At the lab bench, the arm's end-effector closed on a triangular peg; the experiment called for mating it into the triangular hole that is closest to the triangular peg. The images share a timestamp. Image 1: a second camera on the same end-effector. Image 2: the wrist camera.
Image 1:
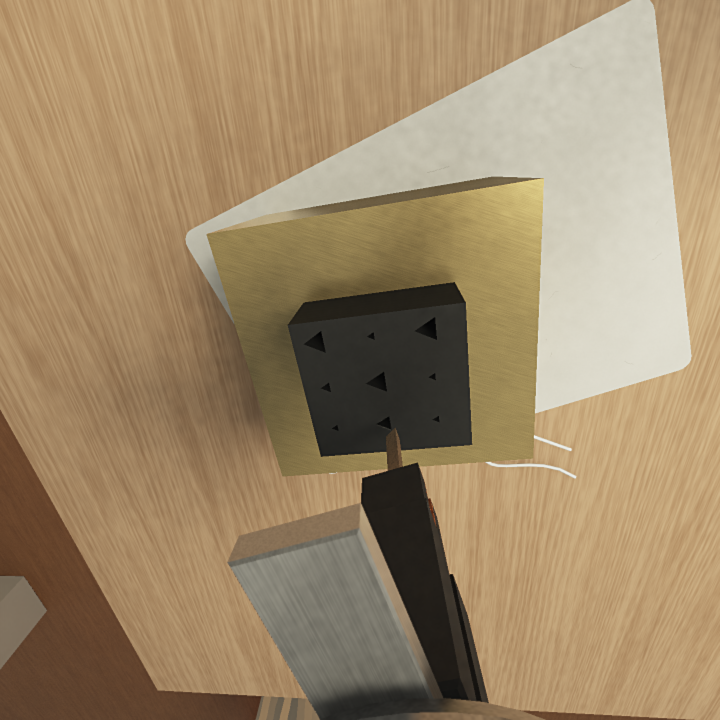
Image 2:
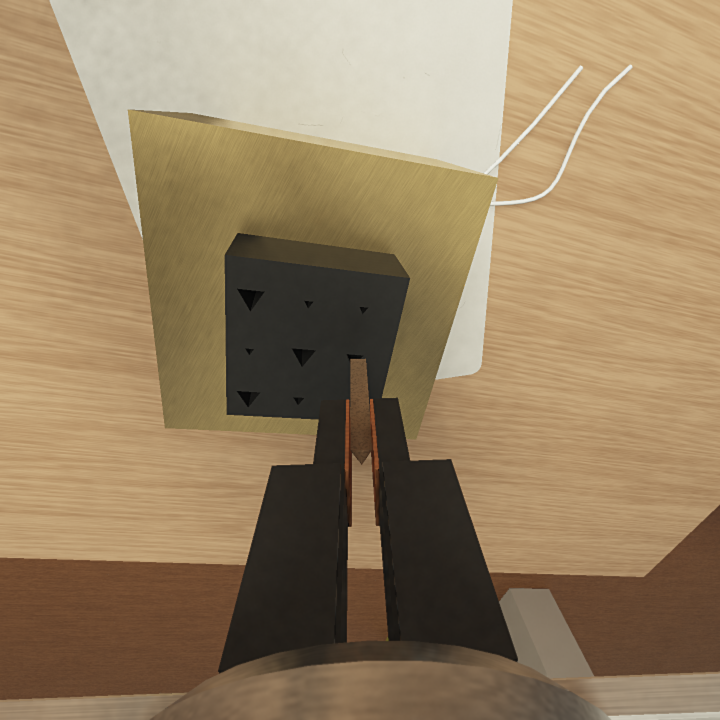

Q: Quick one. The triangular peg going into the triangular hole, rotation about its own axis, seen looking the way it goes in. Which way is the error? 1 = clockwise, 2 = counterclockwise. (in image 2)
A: 2
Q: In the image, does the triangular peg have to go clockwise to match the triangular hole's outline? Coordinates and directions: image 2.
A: Yes.
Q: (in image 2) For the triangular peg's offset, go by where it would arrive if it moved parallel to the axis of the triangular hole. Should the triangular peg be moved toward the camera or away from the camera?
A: away from the camera
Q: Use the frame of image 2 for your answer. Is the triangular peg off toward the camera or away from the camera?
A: toward the camera
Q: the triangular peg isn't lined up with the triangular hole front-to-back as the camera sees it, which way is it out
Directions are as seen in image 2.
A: forward, toward the camera
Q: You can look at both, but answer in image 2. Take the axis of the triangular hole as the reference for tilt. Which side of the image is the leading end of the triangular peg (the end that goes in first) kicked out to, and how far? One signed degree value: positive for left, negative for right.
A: -5°
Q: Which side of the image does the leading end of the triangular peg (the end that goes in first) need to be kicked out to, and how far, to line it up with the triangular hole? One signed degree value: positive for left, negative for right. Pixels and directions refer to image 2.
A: 5°
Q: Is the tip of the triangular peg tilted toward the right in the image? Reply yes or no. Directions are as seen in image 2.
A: yes
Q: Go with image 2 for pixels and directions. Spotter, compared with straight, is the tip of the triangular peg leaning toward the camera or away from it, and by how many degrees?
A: Away from the camera, 6°
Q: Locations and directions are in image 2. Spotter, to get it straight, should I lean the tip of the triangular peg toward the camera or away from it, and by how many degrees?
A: Toward the camera, 6°
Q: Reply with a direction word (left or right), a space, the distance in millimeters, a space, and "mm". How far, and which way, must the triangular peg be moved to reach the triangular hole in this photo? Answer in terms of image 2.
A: left 1.7 mm
